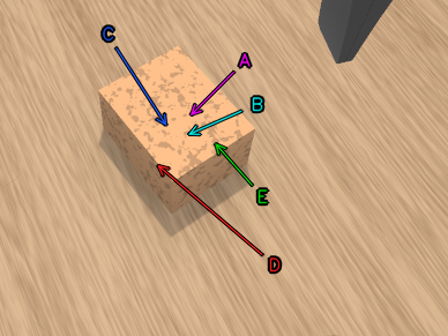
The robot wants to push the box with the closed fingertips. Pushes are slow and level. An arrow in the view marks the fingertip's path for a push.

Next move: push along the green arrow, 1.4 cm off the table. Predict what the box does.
It slides, and turns counterclockwise by about 10° (seen from above).
